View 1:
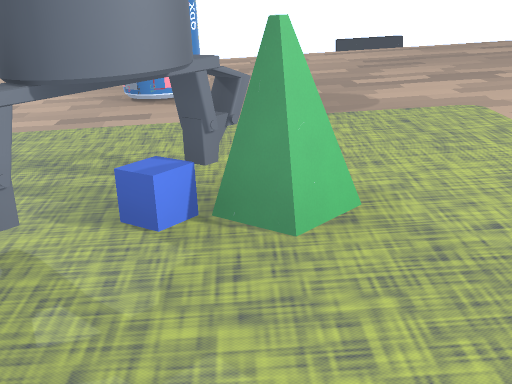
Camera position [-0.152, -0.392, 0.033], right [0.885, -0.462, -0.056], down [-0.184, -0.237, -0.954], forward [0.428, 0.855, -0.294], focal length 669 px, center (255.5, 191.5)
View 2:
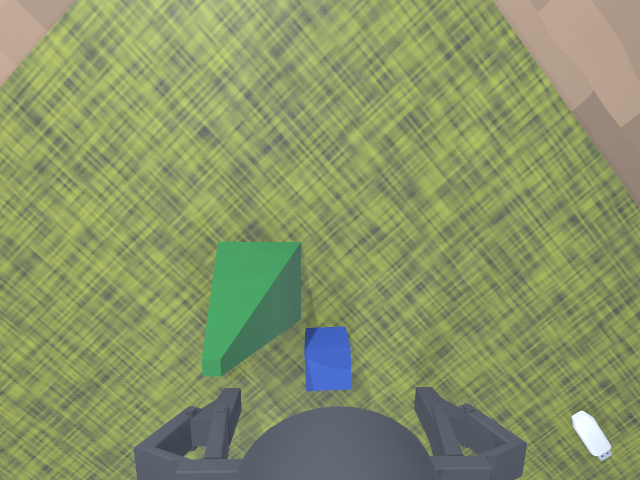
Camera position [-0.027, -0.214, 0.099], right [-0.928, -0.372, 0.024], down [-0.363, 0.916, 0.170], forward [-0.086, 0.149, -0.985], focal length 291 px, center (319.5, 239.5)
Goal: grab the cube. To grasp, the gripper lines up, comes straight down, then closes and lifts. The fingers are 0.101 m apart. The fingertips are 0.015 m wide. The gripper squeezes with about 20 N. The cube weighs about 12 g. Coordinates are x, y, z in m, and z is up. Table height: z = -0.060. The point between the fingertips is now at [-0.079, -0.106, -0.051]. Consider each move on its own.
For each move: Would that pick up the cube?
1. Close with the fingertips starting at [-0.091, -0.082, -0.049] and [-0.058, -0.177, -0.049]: Yes.
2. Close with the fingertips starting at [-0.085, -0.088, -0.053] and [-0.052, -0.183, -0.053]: Yes.
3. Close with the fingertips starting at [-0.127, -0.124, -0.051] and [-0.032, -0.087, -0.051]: No.
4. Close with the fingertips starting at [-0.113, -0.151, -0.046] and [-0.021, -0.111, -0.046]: Yes.
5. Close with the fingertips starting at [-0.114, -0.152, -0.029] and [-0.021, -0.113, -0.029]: No.
